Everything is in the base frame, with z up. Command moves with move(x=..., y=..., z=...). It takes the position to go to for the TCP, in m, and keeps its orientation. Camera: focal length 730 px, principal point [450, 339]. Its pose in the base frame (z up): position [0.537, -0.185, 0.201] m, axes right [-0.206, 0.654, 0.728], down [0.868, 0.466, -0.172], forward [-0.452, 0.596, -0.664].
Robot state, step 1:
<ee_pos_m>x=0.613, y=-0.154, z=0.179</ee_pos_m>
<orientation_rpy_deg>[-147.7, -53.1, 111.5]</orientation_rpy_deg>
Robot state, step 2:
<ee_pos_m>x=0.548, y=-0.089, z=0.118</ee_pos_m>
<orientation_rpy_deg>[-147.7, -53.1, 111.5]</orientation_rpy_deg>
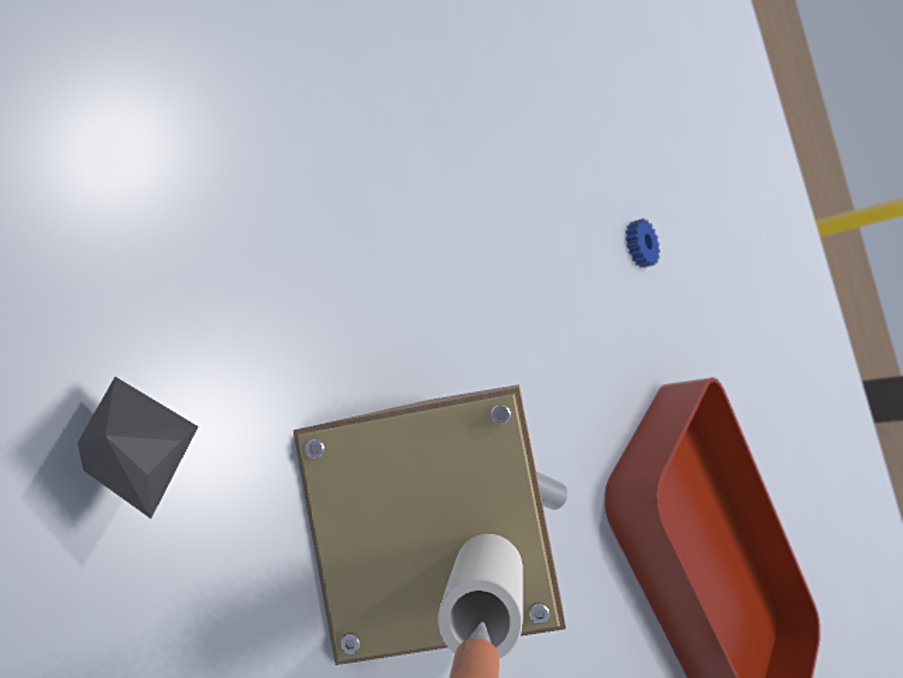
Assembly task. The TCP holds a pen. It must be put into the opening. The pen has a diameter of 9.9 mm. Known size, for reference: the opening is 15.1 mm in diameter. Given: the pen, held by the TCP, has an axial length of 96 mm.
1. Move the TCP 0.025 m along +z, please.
move(x=0.548, y=-0.089, z=0.143)
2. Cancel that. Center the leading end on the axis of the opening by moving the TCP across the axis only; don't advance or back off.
move(x=0.548, y=-0.089, z=0.117)
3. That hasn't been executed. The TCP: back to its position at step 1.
move(x=0.613, y=-0.154, z=0.179)
